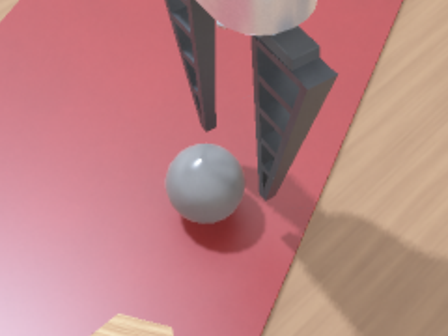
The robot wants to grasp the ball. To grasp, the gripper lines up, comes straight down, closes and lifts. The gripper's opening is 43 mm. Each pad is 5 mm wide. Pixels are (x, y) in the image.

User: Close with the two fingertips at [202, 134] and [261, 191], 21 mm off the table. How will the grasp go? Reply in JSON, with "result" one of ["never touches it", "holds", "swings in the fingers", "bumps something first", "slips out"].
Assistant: {"result": "slips out"}
